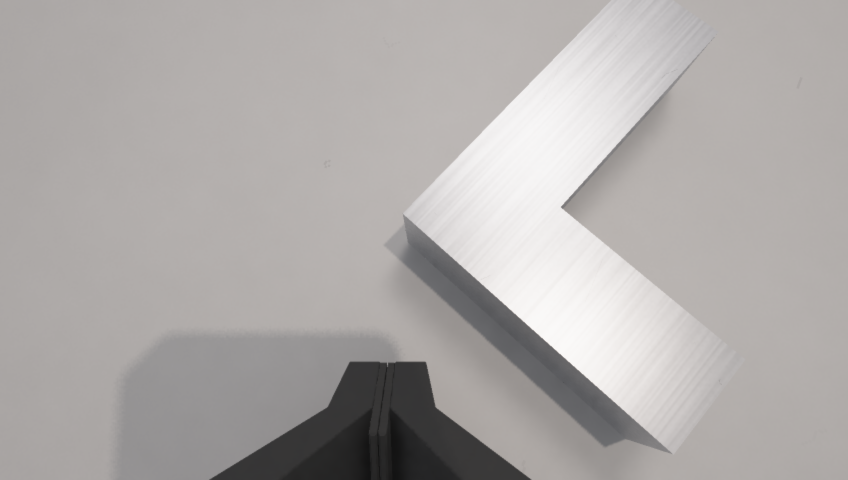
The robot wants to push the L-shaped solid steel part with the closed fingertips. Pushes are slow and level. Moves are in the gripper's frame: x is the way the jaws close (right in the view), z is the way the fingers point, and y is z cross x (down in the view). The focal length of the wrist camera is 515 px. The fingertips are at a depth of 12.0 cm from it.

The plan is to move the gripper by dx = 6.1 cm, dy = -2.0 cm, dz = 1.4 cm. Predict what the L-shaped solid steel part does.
It slides, and turns counterclockwise by about 35° (seen from above).
